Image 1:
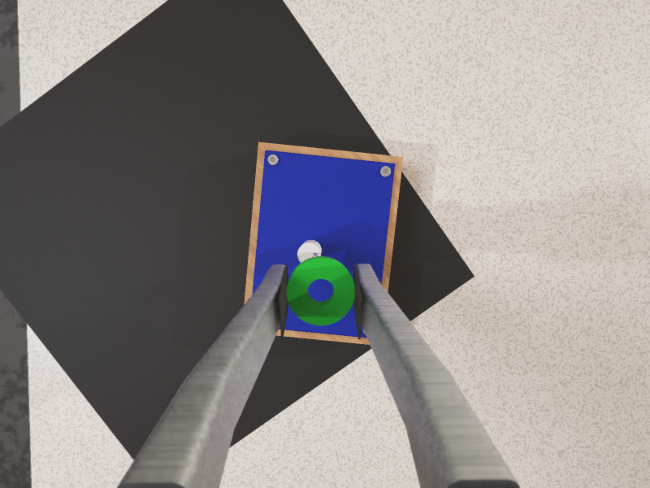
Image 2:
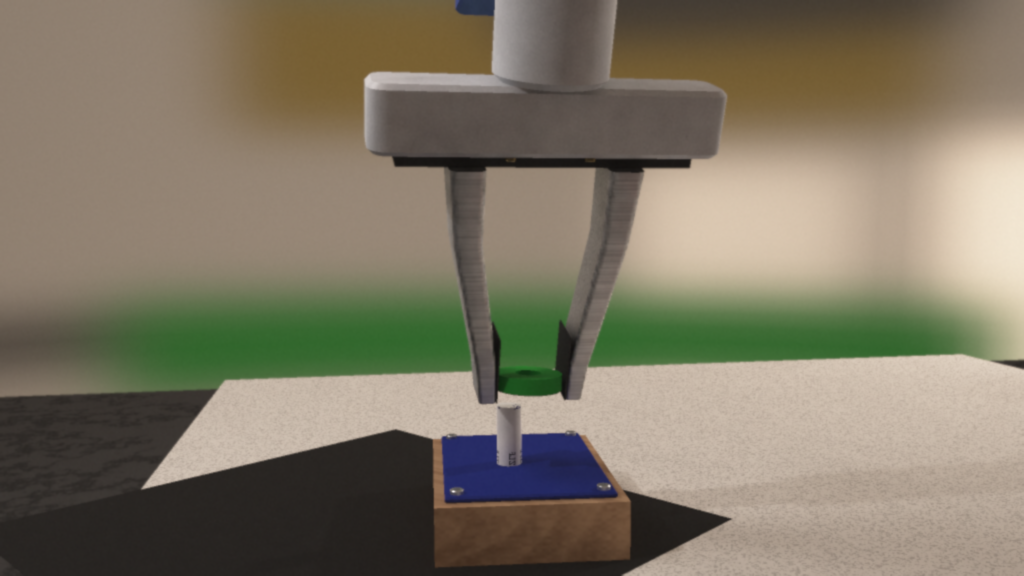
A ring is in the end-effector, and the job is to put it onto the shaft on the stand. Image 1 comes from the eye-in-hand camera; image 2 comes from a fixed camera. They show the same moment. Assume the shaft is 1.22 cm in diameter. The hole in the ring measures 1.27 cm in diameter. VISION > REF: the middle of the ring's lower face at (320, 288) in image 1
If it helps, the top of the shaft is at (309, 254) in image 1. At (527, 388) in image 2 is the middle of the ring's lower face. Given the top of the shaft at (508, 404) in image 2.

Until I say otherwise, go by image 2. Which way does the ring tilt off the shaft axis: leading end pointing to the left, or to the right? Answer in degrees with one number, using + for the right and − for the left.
-2
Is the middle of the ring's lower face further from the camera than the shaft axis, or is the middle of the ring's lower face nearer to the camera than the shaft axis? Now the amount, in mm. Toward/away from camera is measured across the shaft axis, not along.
Nearer, 14 mm
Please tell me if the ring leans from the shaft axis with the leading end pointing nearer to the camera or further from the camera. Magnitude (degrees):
Further, 1°
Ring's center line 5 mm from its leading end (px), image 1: (320, 290)
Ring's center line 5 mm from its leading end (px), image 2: (527, 378)
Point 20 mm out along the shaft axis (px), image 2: (508, 364)
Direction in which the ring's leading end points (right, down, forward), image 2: [-0.04, 0.99, 0.11]
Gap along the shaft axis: 11 mm
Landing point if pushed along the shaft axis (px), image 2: (527, 411)
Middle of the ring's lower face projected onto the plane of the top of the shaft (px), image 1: (320, 284)
